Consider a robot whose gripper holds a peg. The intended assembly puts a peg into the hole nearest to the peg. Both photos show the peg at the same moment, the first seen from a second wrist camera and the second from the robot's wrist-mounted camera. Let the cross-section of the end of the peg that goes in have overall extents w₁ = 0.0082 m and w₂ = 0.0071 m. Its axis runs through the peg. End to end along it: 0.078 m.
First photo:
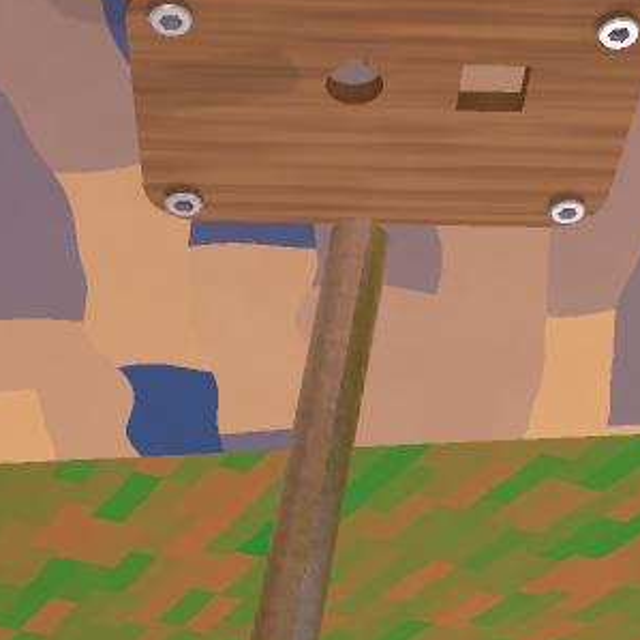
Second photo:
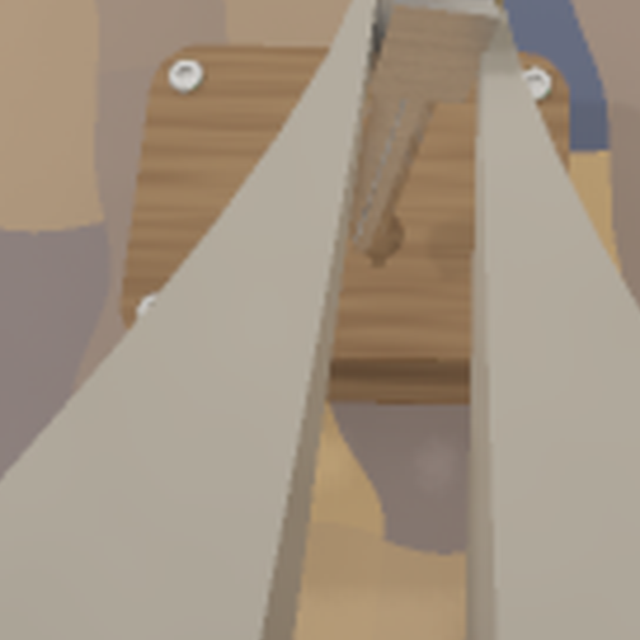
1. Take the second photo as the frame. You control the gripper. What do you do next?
Swing the peg's rear end 10° left and 3° down in the image, pivoting on its tip. Move the peg 4 mm up in the image. Then guide it straight in.
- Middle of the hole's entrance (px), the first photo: [354, 85]
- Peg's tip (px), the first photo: [361, 237]
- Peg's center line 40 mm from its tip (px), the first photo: [301, 551]
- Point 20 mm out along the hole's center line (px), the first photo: [358, 217]
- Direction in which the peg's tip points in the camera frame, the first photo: [0.15, -0.91, 0.37]
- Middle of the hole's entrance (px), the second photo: [379, 235]
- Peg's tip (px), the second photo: [363, 216]
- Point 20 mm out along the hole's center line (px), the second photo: [369, 197]
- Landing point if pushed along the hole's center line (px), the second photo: [377, 263]
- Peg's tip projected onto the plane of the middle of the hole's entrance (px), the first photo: [356, 62]
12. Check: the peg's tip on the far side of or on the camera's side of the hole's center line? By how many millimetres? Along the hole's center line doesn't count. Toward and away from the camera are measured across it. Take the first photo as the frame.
Camera's side, 4 mm
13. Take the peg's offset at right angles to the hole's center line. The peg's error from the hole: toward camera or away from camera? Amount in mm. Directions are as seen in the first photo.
Toward camera, 4 mm.
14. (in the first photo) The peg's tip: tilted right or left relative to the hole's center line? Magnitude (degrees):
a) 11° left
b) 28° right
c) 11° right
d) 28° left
c
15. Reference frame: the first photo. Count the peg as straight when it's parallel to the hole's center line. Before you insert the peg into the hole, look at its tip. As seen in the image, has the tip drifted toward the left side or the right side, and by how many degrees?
The right side, 11 degrees
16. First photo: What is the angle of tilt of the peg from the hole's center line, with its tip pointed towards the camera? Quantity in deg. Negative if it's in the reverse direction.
2
